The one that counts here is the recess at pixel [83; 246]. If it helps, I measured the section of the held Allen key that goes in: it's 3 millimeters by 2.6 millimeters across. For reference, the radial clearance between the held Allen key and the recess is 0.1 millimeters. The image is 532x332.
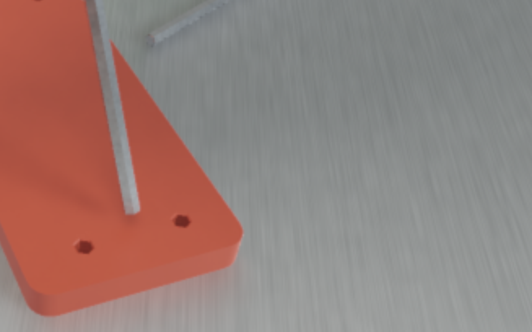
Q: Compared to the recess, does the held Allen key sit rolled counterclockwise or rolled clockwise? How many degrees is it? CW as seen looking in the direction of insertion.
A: Unclear from this view: somewhere between 27 degrees clockwise and 2 degrees counterclockwise. I'd look again from closer, or from another side.
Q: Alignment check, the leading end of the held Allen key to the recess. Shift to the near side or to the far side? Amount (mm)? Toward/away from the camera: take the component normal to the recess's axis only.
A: 6.5 mm to the near side
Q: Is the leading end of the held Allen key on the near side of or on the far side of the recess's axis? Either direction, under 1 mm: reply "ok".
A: Far side
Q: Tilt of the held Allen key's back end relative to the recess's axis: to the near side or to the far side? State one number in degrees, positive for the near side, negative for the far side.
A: -19
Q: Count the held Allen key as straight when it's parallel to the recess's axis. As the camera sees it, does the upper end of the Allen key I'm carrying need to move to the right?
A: Yes
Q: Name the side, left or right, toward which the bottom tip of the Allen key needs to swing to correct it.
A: left
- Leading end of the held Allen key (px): [131, 211]
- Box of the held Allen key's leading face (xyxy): [123, 207, 140, 215]
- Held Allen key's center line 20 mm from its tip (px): [111, 101]
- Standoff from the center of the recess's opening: 3.0 mm
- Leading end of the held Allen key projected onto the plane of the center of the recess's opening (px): [130, 223]
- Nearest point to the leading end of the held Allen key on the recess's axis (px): [84, 234]
